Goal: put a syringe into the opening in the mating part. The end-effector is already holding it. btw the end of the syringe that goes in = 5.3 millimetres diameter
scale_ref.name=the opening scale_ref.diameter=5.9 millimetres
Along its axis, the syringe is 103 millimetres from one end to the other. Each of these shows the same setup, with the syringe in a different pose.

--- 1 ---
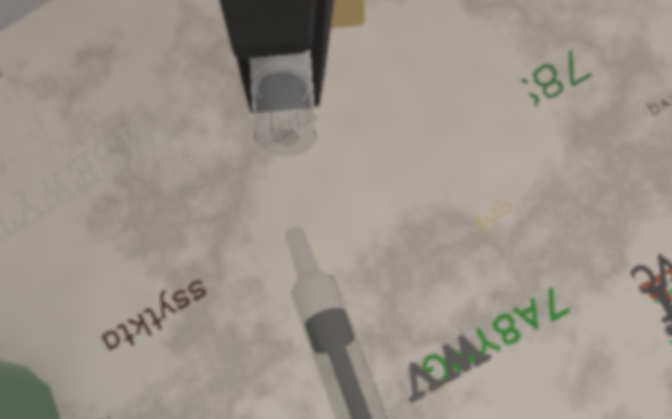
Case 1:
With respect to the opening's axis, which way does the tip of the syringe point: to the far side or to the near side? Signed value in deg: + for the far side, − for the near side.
0

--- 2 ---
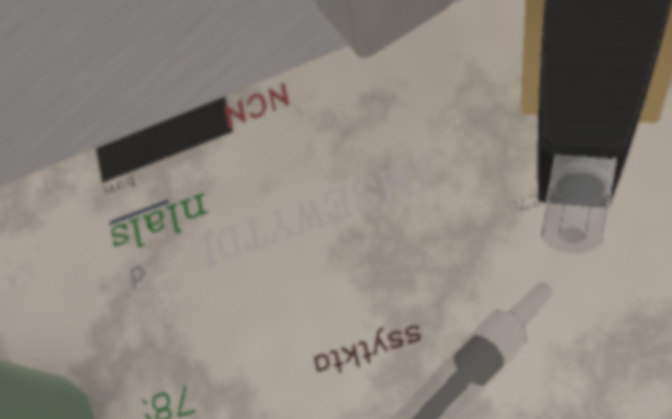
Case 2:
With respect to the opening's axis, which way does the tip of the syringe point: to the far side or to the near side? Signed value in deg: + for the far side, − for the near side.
9

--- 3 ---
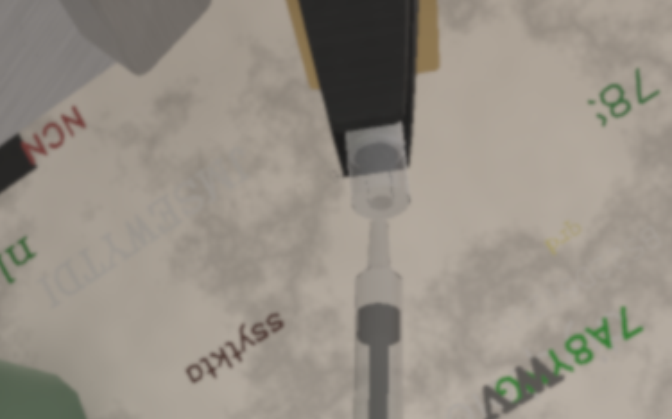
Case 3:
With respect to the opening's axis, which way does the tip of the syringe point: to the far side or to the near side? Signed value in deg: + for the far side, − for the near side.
0

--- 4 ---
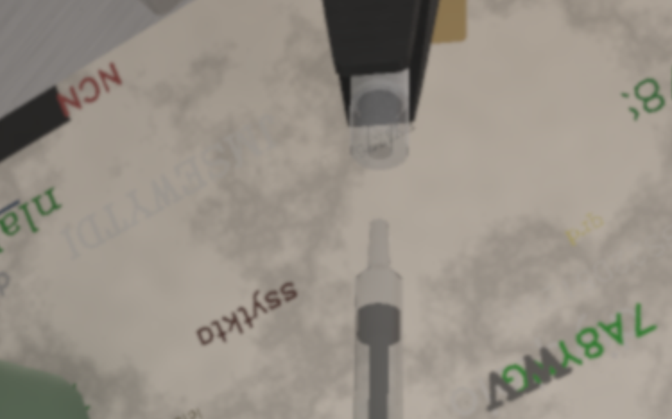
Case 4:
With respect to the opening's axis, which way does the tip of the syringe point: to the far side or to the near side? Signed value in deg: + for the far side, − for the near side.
0

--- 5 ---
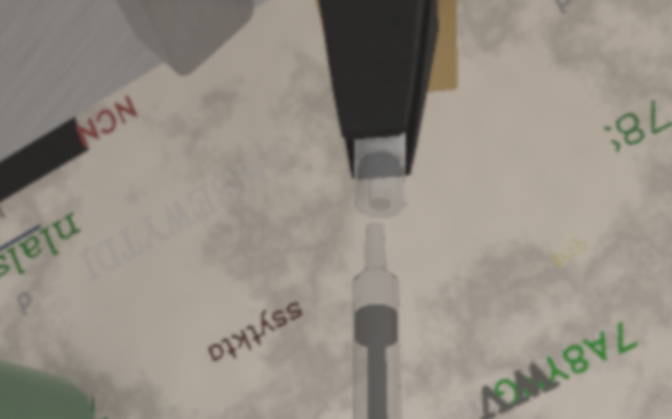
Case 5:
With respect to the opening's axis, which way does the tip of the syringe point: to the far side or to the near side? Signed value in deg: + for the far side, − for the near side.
1

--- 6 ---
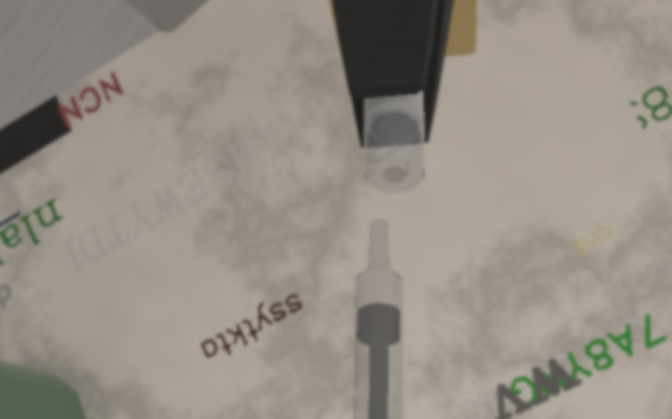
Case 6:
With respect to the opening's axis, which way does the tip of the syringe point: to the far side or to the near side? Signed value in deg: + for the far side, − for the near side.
0

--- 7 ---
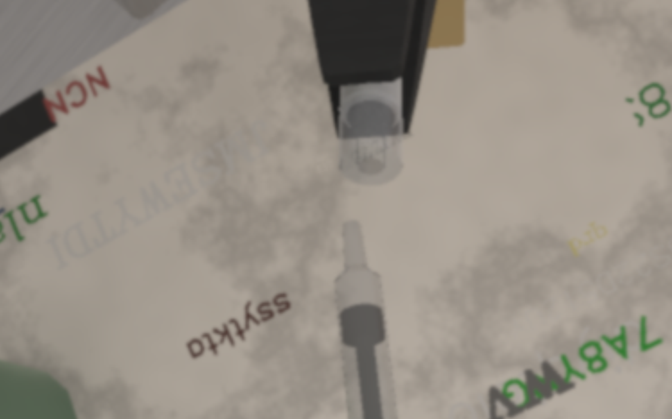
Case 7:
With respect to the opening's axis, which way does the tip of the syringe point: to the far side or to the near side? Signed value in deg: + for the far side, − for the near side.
0

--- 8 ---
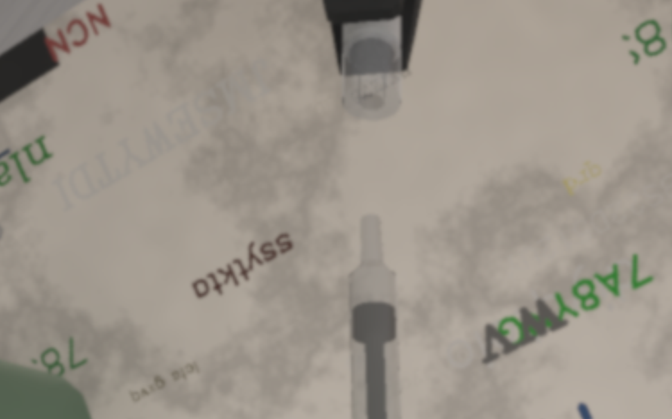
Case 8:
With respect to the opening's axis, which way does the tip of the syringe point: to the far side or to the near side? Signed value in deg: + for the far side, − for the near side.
1
